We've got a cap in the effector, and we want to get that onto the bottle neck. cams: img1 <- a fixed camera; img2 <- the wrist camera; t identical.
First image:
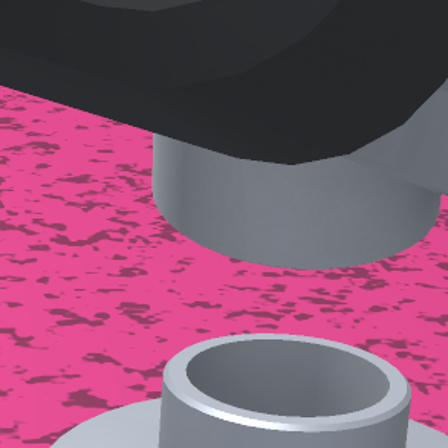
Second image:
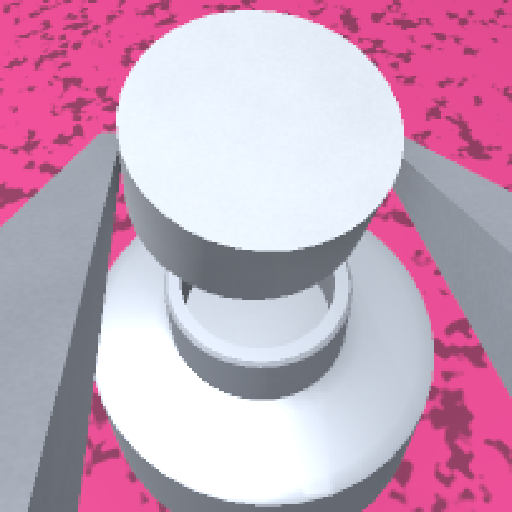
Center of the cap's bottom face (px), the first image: (296, 193)
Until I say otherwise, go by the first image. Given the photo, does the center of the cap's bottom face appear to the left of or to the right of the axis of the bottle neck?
Left
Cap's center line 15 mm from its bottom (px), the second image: (253, 143)
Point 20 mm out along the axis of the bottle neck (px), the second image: (256, 225)
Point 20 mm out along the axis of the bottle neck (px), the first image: (297, 269)
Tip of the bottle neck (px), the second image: (256, 276)
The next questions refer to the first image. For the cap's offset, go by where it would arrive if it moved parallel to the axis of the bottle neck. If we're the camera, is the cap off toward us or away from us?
away from us
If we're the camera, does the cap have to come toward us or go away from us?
toward us
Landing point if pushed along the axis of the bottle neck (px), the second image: (247, 271)
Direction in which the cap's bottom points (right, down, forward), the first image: [-0.08, 0.83, 0.55]
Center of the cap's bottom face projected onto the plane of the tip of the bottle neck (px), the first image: (281, 370)
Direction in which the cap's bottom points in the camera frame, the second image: [0.00, 0.52, 0.85]
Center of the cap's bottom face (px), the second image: (245, 181)
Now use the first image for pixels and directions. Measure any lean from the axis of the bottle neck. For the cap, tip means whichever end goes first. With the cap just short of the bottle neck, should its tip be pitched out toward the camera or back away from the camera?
Out toward the camera
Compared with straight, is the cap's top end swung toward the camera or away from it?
The top end is swung toward the camera.
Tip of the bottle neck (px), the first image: (288, 376)
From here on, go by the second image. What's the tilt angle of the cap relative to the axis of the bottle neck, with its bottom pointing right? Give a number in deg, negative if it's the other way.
-6.1
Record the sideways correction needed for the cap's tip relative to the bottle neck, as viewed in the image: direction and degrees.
Right, 6.1°
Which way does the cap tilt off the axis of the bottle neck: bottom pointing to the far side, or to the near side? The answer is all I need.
Far side
